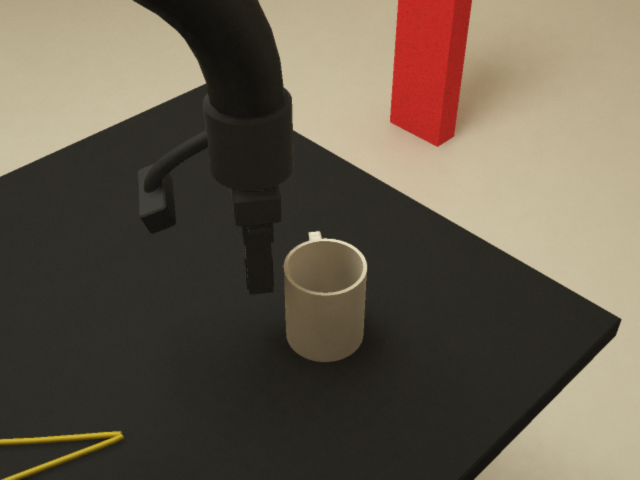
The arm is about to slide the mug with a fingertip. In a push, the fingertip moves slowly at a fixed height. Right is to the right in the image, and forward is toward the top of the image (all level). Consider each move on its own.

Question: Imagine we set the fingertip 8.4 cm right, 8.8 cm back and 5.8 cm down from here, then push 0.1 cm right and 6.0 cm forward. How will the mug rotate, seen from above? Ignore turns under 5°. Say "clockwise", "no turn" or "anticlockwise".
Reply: anticlockwise

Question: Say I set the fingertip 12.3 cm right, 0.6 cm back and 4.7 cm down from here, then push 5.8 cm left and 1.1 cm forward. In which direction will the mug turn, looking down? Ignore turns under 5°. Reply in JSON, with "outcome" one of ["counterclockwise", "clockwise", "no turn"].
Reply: {"outcome": "no turn"}

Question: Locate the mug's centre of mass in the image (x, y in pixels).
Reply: (324, 300)

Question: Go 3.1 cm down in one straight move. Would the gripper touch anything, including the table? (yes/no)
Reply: no

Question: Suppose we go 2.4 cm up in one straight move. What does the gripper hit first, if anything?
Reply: Nothing
